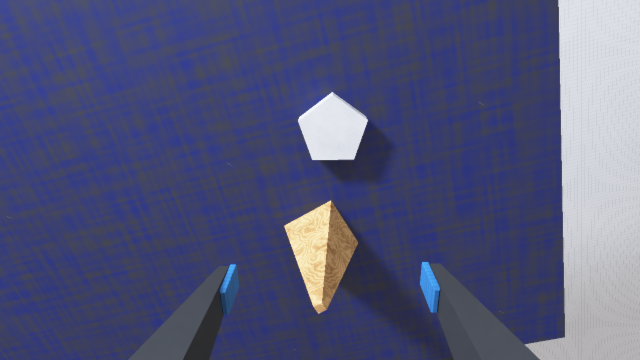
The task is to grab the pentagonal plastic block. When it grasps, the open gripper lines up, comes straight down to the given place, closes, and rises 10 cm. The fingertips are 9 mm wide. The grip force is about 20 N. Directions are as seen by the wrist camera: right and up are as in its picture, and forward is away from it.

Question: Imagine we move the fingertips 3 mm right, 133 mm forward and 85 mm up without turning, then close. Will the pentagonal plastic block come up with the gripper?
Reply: No

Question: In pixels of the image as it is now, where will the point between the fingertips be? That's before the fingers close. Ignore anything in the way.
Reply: (329, 104)

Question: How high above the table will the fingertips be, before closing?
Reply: 9 mm

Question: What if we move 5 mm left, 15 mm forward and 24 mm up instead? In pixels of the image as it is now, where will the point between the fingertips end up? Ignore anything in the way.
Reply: (314, 201)

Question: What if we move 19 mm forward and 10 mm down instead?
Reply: (327, 285)

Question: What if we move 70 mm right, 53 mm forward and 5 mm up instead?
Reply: (471, 235)

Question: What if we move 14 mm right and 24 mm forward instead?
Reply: (361, 258)
